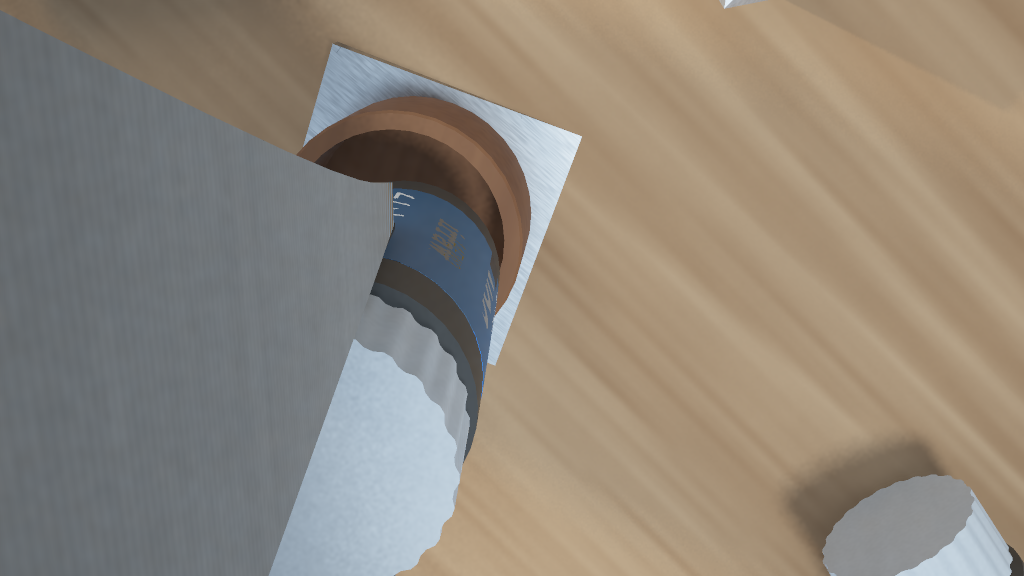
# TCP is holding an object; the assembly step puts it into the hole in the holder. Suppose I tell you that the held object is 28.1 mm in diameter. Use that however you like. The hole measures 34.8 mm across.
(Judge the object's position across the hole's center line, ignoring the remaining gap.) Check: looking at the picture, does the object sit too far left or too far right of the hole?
Too far right
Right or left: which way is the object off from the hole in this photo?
It's off to the right.
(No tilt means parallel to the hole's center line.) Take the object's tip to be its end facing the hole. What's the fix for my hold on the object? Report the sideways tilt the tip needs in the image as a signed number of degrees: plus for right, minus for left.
3.2°
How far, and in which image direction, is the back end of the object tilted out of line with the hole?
3.2° to the right
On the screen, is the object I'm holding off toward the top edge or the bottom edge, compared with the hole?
bottom
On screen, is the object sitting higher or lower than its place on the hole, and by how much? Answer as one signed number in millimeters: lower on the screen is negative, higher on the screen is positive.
-2.7 mm
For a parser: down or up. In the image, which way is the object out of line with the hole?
down
